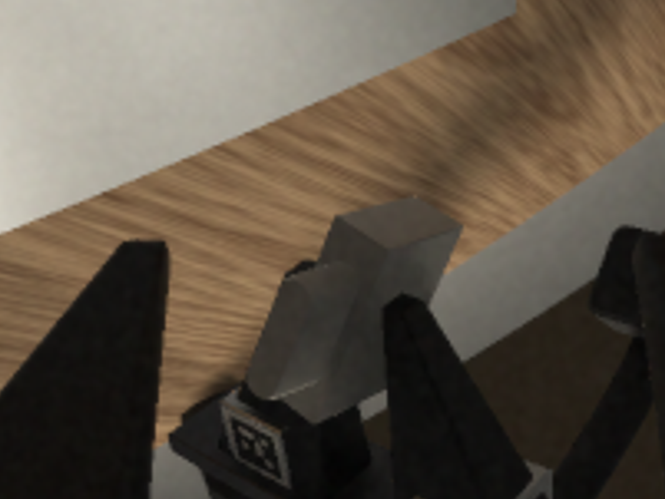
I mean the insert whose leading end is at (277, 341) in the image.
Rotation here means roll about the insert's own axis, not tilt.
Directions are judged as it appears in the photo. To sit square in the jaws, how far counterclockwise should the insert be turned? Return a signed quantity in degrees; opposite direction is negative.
16
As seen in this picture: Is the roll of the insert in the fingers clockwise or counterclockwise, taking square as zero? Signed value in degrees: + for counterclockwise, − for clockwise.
-16
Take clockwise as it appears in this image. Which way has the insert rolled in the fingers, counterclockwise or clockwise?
clockwise
